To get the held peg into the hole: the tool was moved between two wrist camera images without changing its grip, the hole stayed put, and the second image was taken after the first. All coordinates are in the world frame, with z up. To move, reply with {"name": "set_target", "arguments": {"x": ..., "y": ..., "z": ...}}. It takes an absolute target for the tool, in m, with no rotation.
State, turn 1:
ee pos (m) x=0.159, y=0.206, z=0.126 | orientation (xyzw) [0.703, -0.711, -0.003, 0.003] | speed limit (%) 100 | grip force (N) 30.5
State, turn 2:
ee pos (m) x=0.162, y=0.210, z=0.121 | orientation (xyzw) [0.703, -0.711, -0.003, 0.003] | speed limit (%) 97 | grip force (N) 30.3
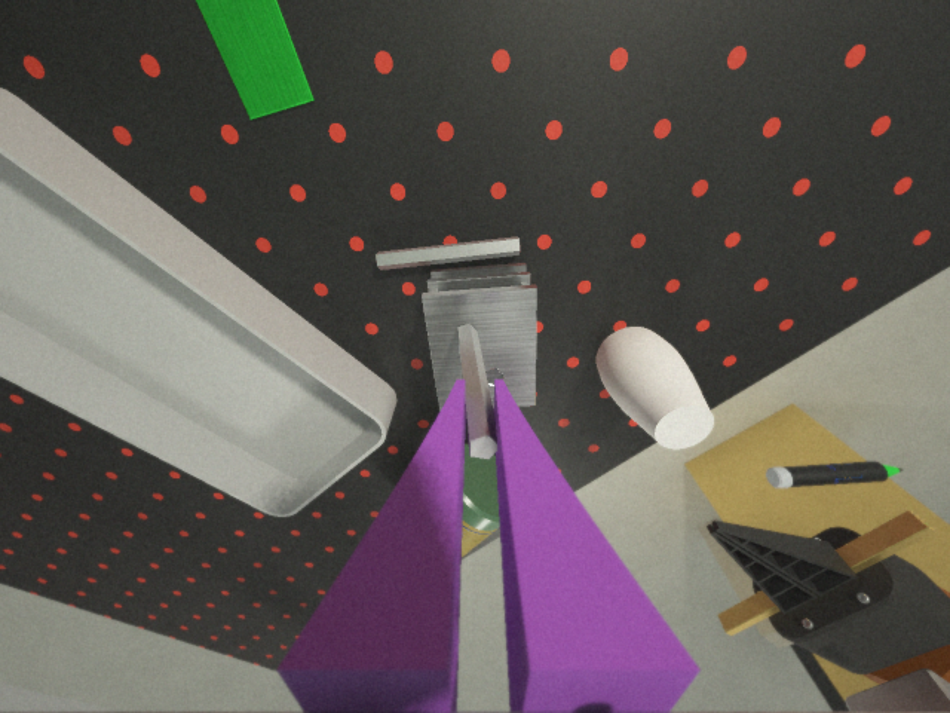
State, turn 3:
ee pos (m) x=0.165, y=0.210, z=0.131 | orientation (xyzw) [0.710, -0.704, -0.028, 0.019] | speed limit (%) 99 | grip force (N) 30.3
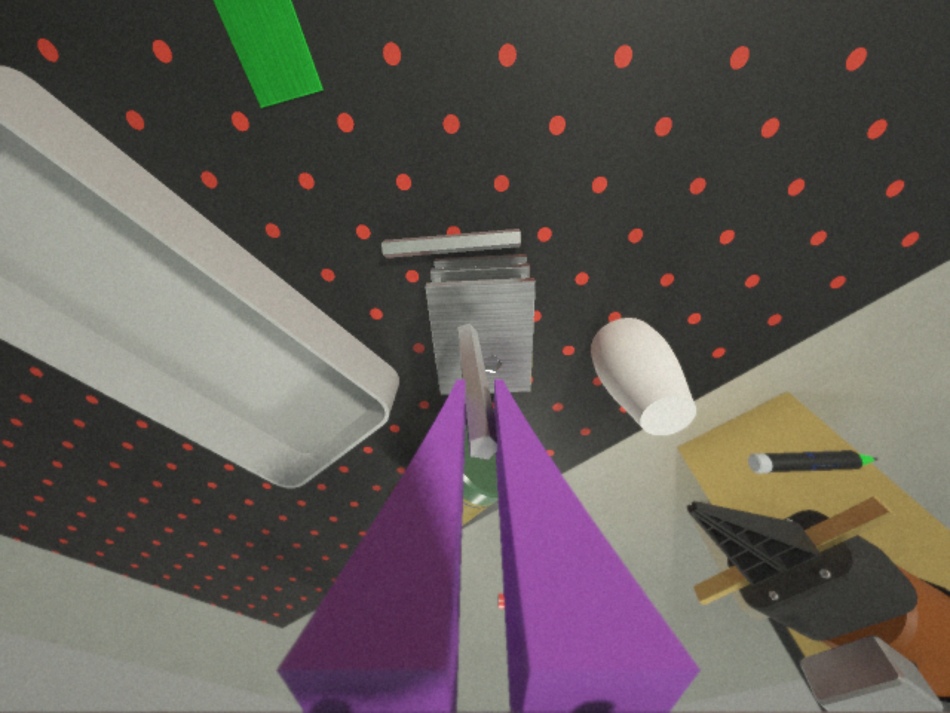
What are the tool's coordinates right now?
x=0.165, y=0.210, z=0.131
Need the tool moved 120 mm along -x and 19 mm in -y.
{"name": "set_target", "arguments": {"x": 0.045, "y": 0.191, "z": 0.131}}
